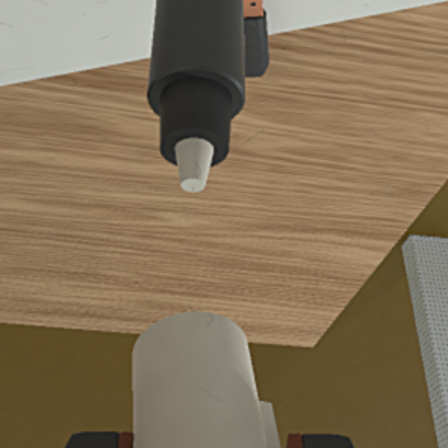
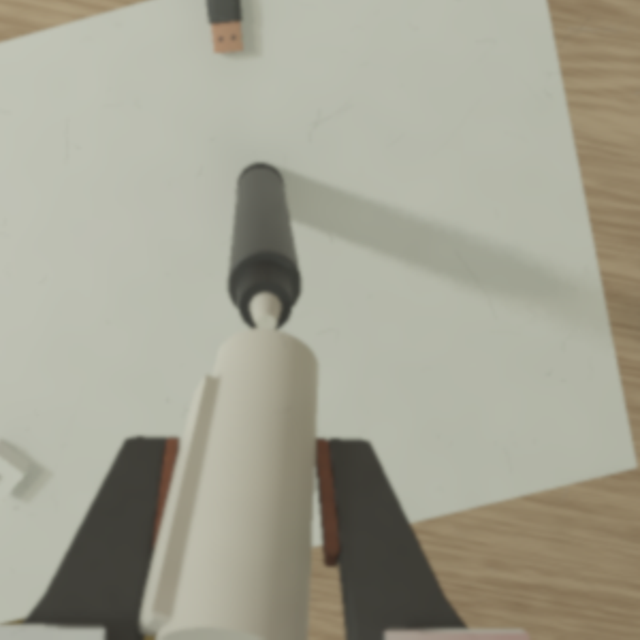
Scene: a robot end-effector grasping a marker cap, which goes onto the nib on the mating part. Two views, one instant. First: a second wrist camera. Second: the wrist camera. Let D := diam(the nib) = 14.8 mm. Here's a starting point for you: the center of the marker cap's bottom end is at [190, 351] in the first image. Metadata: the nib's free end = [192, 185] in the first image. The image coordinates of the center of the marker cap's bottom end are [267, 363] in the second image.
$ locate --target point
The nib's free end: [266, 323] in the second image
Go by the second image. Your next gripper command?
Swing the marker cap's rear end 8° to the right and 20° toward the viewer, pivoting on its leading end. Move the marker cap 6.4 mm away from the viewer. Then slide it straight on.
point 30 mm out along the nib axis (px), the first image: [186, 349]
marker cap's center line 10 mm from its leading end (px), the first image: [195, 405]
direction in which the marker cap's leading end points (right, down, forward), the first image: [-0.12, -0.48, 0.87]
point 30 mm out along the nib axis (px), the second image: [269, 402]
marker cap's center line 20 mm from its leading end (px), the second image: [254, 468]
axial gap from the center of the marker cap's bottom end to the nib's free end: 27.9 mm
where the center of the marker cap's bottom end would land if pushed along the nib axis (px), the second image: [265, 297]
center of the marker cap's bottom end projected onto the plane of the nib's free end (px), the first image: [195, 203]
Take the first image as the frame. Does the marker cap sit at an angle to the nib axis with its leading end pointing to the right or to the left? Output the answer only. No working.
left
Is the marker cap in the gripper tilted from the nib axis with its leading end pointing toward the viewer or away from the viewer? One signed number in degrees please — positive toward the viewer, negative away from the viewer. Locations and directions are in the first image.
-20
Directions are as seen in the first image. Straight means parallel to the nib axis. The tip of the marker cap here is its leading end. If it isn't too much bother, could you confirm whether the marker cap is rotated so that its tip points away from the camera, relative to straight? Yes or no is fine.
Yes
